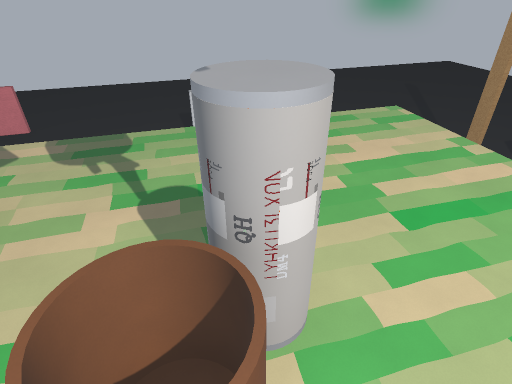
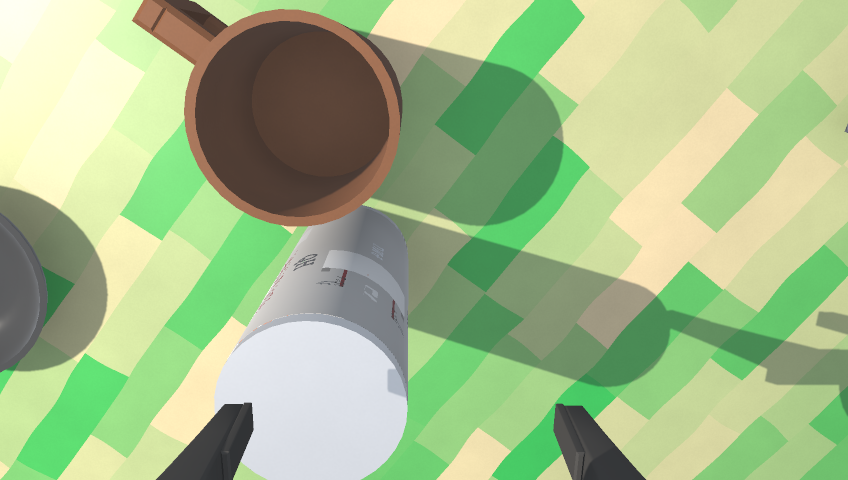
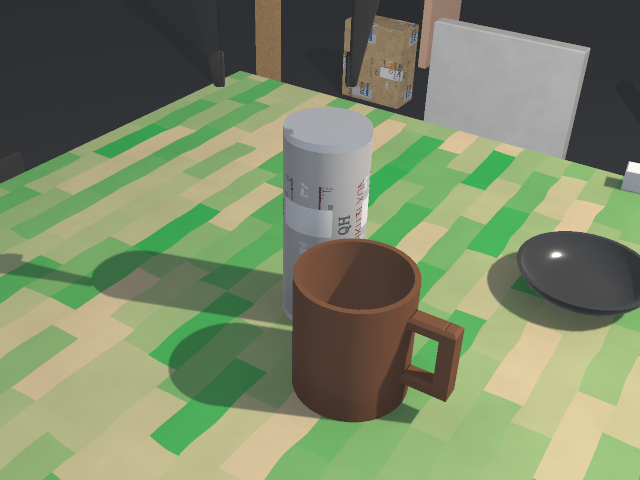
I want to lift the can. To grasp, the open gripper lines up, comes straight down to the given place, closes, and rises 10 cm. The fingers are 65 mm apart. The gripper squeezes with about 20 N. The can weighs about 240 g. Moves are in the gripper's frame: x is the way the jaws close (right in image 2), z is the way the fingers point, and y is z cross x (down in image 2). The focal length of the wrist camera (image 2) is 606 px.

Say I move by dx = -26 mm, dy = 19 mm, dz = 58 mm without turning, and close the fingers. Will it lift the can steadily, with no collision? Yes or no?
Yes
